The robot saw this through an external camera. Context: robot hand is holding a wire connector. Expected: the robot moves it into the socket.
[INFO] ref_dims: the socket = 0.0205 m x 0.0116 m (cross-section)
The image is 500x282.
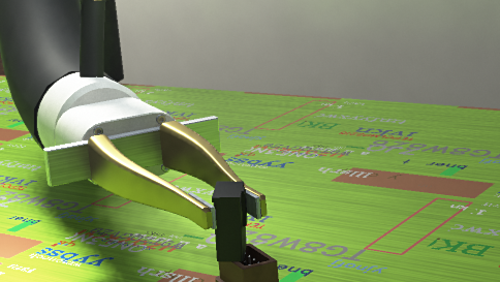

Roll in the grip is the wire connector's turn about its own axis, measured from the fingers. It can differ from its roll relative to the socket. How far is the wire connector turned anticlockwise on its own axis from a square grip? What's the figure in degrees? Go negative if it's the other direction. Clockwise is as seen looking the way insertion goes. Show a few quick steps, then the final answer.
Across its leading end, its midline runs from [218, 253] to [245, 253]
Square in the fingers, that would run from [220, 255] to [243, 250]
So it's rolled about 30° clockwise
Final answer: -30

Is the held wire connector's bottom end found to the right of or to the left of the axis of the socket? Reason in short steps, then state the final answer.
Leading end at [231, 253], socket at [246, 255]
Gap along the axis ≈ 0.3 mm
Pushed straight in, it lands at [232, 254]
Its miss has a component of 14.5 px to the left
Scale that way ≈ 2.42 px/mm
Offset = 14.5 / 2.42 = 6.0 mm
Final answer: left

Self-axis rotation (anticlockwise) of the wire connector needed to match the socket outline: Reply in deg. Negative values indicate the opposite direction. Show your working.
Across its leading end, its midline runs from [218, 253] to [245, 253]
Matched to the socket, that would run from [220, 255] to [243, 250]
So it's rolled about 30° clockwise
Final answer: 30

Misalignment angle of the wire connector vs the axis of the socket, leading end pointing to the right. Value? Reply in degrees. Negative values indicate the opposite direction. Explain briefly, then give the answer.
Leading end at [231, 253]
20 mm back along its center line: [229, 207]
If it were straight, that would be at [227, 207]
The difference has a component of 1.4 px to the right
At about 2.43 px/mm, that's 1.4 / 2.43 = 0.6 mm
Its upper end leans asin(0.6 / 20) = 2° that way, so its leading end points to the left
Final answer: -2

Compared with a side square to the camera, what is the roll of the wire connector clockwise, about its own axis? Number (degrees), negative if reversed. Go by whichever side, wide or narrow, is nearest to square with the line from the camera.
6
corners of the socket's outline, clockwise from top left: [223, 250], [248, 245], [270, 260], [245, 266]
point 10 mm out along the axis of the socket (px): [244, 232]
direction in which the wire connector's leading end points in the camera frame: [0.09, 0.97, 0.21]
